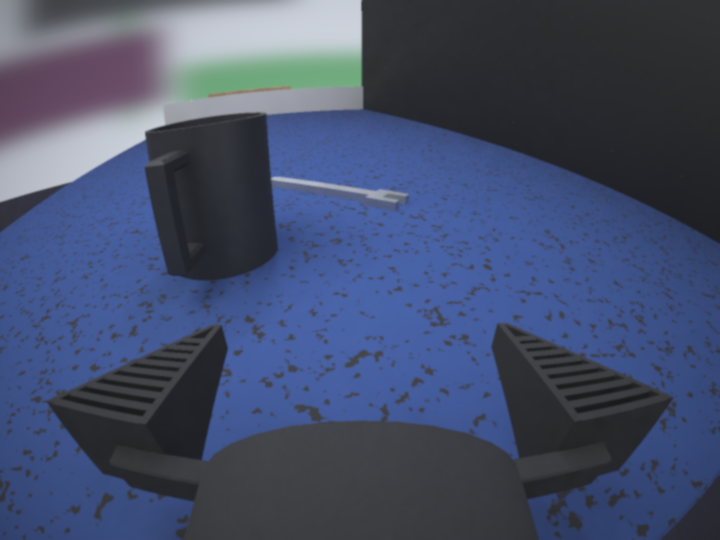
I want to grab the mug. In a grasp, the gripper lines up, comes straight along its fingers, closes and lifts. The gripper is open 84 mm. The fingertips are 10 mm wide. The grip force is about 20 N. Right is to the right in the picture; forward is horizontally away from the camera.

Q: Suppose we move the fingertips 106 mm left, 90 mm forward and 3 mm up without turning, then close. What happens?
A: It's held firmly, and lifts cleanly.
